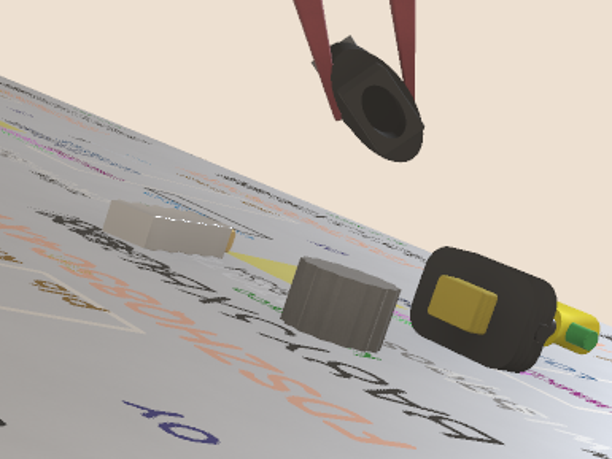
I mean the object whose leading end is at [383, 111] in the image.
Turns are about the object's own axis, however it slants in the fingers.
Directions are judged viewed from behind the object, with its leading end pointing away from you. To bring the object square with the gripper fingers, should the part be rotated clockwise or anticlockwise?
anticlockwise
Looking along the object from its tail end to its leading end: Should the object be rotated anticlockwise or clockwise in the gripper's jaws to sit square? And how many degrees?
26° anticlockwise
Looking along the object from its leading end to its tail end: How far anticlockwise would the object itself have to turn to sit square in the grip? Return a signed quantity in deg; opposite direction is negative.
-26
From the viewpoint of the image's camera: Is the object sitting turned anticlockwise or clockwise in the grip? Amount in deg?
26° anticlockwise
